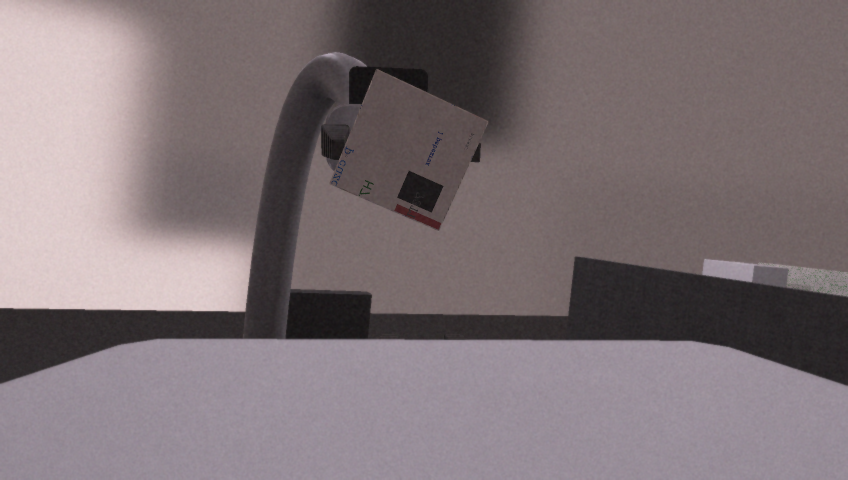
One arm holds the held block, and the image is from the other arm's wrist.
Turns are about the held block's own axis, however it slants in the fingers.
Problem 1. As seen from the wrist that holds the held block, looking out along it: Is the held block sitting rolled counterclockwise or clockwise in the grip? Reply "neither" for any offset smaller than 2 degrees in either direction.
Counterclockwise
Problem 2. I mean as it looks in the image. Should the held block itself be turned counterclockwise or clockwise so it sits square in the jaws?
Counterclockwise
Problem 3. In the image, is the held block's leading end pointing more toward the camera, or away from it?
Toward
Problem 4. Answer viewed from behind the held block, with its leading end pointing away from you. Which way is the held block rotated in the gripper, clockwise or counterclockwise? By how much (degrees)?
22.7 degrees counterclockwise
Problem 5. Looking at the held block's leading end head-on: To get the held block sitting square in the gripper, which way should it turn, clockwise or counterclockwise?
Counterclockwise
